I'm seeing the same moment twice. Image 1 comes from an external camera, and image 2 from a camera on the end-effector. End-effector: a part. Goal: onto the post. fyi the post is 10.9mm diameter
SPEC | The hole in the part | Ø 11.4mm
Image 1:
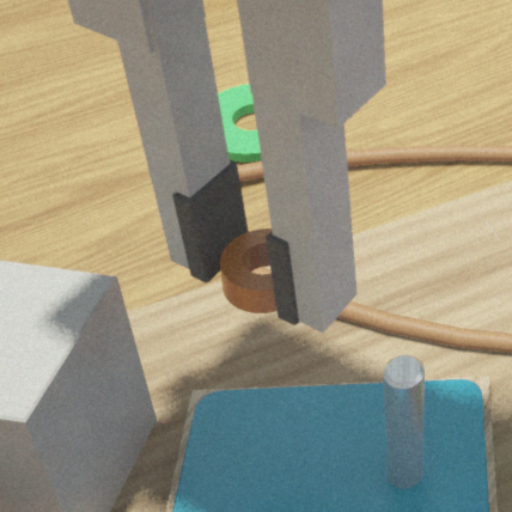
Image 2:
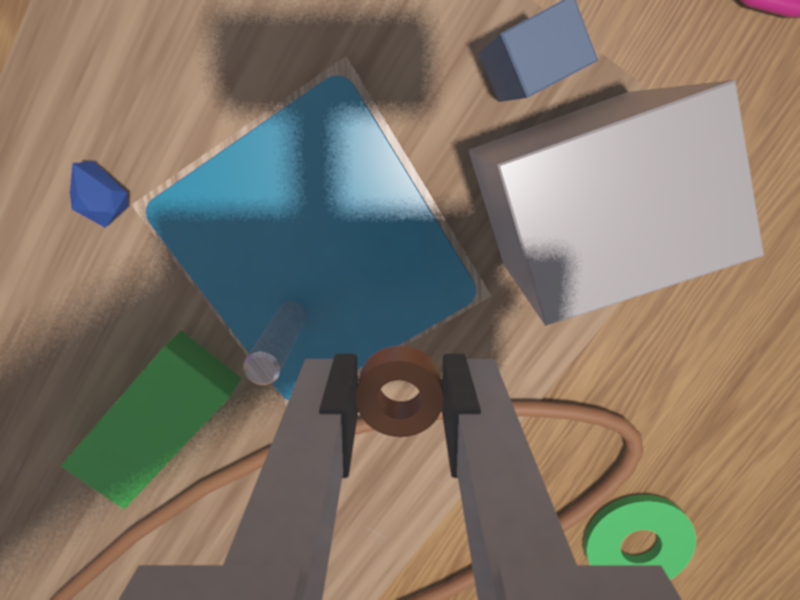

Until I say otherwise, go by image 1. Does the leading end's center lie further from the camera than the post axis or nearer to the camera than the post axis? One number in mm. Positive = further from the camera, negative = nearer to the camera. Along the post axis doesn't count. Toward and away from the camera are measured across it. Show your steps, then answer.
Image 1: leading end at (266, 282), post at (403, 368)
Image 2: leading end at (400, 382), post at (260, 370)
Let g be the gap along the axis, d the offset away from image 1's camera, and s the offset to the right in image 1
s ≈ -33.9 mm
In image 1 it looks 24.9 mm out along the axis: 0.59 g + 0.8 d + 0.08 s = 24.9
In image 2 it looks 34.4 mm across the axis (right is positive): 0.94 d - 0.34 s = 34.4
Solving: g = 13.8 mm, d = 24.3 mm
Answer: 24.3
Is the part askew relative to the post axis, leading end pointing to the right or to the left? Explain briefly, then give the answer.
Leading end at (266, 282)
10 mm back along its center line: (265, 255)
If it were straight, that would be at (262, 256)
The difference has a component of 2.2 px to the right
At about 3.98 px/mm, that's 2.2 / 3.98 = 0.6 mm
Its rear end leans asin(0.6 / 10) = 3° that way, so its leading end points to the left
Answer: Left
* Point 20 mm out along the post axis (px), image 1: (403, 320)
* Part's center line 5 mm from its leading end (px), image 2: (399, 392)
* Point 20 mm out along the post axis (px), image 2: (242, 402)
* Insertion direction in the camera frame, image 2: [0.01, -0.31, 0.95]
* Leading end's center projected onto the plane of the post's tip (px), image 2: (400, 361)
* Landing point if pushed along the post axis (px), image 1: (271, 315)
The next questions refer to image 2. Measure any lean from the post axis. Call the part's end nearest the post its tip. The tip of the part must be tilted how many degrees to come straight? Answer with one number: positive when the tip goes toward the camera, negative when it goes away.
-3°
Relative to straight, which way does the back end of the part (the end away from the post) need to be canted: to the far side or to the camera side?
Camera side
